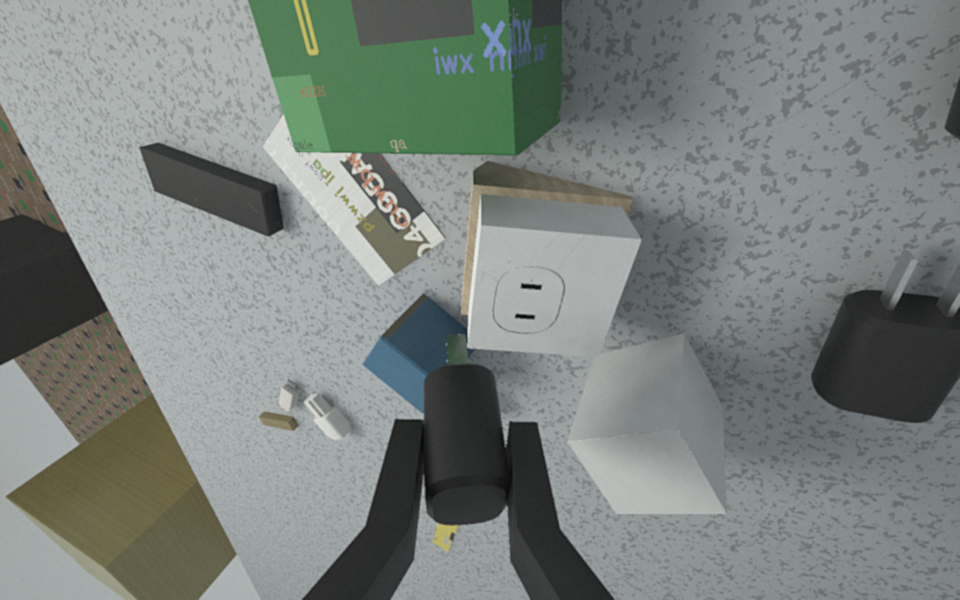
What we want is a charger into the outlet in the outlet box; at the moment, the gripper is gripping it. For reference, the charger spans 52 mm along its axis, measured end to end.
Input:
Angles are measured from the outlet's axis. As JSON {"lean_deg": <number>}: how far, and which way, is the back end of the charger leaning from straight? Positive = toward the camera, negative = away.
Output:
{"lean_deg": -8.5}
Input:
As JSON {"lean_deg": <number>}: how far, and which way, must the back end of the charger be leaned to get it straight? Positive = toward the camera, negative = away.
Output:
{"lean_deg": 8.5}
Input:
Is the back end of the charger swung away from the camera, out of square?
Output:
Yes
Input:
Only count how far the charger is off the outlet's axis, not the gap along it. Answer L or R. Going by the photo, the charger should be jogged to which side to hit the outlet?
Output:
R
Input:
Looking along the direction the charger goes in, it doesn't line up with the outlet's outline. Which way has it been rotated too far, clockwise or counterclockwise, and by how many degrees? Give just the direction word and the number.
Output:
counterclockwise 3.4
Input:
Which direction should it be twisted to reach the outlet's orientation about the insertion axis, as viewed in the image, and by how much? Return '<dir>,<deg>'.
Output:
clockwise,3.4
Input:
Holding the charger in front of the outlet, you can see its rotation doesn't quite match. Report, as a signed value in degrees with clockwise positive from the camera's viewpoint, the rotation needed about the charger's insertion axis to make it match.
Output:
+3.4 degrees
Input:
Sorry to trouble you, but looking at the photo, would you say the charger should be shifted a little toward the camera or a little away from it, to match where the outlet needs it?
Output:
toward
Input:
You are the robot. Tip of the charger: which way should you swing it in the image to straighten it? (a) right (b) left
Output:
a
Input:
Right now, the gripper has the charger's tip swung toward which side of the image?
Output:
Left
